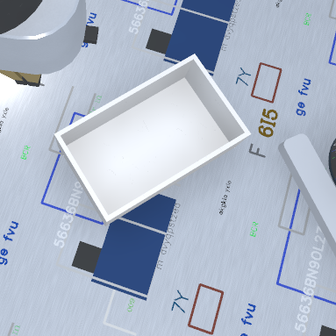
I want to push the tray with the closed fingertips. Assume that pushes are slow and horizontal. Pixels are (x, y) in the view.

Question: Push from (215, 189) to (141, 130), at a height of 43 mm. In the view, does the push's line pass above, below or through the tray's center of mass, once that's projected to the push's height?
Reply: Through it

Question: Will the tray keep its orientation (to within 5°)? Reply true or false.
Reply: true
